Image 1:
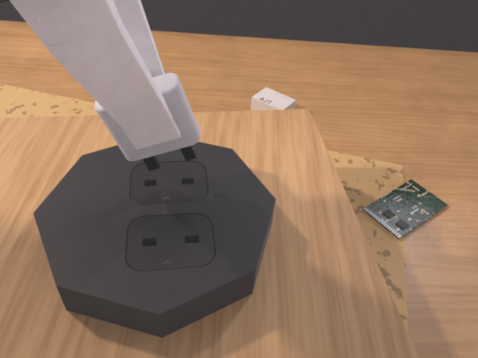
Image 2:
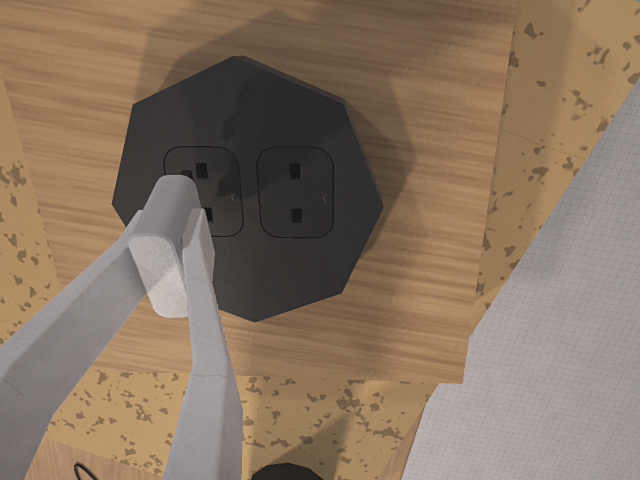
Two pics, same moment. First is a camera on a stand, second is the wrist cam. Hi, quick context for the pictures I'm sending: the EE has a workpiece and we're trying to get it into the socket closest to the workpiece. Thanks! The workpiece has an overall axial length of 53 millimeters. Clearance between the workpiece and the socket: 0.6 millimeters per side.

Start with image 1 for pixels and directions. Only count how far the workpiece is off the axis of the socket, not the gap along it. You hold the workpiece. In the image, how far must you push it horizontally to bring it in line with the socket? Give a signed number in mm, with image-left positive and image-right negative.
+3 mm
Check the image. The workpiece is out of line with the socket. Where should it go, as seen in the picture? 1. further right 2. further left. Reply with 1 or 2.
2
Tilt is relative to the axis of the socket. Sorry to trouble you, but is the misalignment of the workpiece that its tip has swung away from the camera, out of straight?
Yes
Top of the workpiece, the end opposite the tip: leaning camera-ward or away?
Camera-ward
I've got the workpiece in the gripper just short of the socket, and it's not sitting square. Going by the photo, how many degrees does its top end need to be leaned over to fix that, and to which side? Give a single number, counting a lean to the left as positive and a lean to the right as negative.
-17°
